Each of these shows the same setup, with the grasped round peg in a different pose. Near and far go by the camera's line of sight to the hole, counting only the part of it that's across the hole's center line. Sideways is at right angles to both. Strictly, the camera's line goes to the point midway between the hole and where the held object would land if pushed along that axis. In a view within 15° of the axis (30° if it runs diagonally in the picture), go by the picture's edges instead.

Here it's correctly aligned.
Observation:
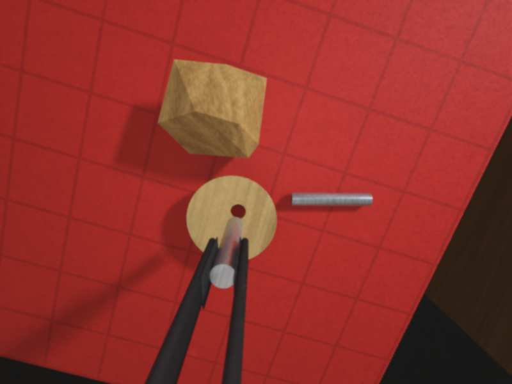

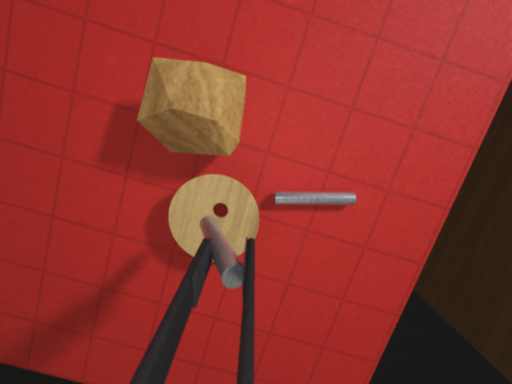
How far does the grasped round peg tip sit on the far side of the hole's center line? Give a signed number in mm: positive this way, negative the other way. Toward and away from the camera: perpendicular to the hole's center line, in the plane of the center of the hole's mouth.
1.6
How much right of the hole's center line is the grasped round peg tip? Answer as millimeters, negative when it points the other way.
-2.7
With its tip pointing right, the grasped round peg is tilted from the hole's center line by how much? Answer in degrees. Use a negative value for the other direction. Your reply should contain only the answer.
-18.9
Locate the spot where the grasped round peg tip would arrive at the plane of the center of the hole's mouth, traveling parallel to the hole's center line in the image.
(215, 210)
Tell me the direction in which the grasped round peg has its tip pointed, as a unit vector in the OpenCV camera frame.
[-0.34, -0.24, 0.91]

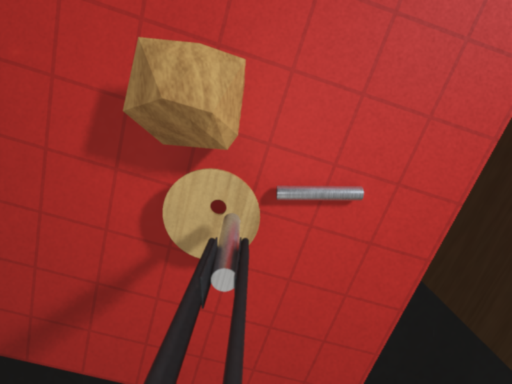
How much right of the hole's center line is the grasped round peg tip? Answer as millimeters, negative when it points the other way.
9.8
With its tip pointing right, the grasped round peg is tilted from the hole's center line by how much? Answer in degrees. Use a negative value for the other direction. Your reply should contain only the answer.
-2.3
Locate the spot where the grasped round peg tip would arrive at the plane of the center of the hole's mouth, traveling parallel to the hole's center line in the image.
(233, 211)
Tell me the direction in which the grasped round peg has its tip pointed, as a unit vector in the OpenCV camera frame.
[-0.04, -0.28, 0.96]

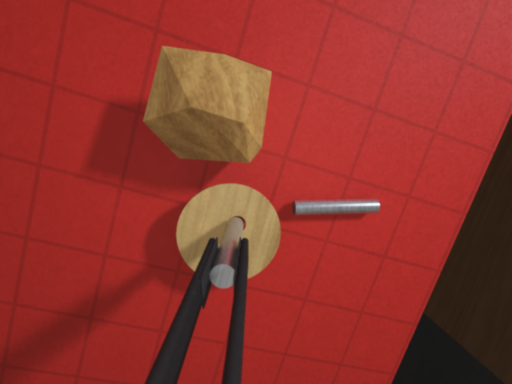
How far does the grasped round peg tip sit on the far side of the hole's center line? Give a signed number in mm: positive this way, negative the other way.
-0.9
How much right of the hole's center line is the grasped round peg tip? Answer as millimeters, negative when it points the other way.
-1.2
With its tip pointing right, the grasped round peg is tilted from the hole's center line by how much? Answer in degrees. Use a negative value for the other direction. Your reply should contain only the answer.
6.4
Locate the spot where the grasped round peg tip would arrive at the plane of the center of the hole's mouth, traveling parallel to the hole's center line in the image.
(234, 223)
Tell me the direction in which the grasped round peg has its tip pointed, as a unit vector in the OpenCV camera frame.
[0.00, -0.21, 0.98]

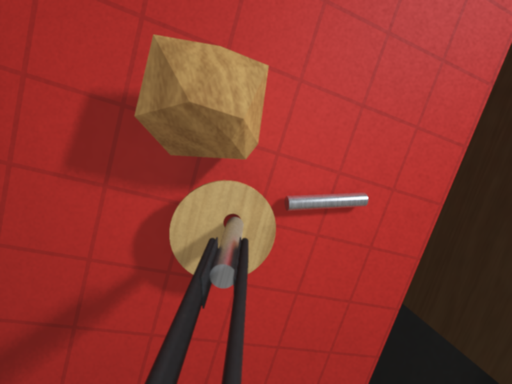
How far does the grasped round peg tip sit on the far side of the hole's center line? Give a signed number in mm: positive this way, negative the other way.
1.6
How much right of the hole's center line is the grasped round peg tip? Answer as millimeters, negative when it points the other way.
0.8
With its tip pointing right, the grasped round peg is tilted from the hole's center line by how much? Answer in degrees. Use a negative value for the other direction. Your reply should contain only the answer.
11.5
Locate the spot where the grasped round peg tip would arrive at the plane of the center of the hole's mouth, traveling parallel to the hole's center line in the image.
(234, 224)
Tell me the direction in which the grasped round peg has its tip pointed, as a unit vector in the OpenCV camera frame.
[0.00, -0.21, 0.98]

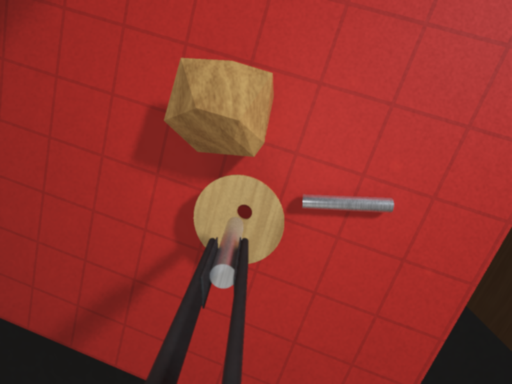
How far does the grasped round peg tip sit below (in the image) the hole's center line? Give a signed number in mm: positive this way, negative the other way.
1.4
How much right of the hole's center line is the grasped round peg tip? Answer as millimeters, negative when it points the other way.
-0.8
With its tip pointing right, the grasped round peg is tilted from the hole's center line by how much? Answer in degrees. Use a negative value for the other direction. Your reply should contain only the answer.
-9.2
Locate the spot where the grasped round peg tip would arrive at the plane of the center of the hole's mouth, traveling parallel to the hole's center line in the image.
(243, 214)
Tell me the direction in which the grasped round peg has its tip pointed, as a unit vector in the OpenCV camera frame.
[0.00, -0.21, 0.98]

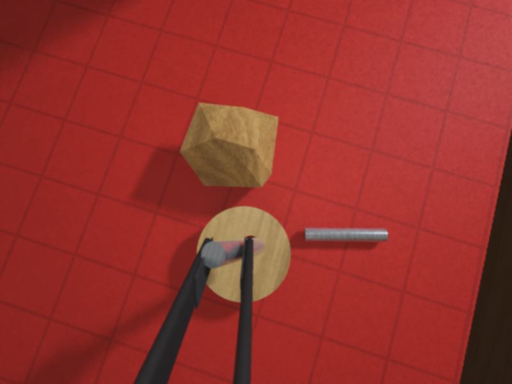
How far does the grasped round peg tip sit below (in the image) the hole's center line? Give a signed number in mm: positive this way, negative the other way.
0.1
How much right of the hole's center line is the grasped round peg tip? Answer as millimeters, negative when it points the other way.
4.0
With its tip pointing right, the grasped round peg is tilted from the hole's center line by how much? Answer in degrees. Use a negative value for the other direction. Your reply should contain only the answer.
15.6
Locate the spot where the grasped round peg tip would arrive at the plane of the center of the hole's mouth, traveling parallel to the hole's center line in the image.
(256, 243)
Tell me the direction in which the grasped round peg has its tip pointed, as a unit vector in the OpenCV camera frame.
[0.28, 0.14, 0.95]

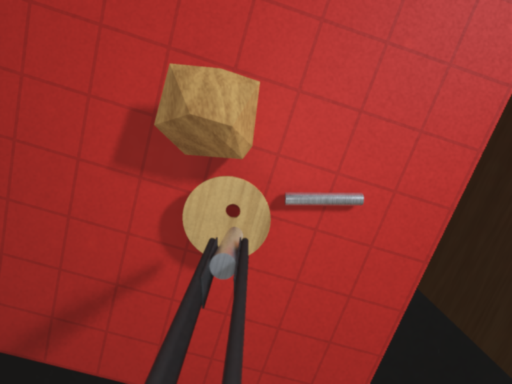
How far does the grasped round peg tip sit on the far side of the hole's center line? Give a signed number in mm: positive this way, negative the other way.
3.6
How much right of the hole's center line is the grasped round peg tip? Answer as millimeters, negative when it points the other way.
4.5
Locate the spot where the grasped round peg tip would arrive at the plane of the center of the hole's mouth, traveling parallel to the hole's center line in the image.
(238, 217)
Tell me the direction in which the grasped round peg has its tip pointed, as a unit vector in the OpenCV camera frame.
[-0.01, -0.04, 1.00]
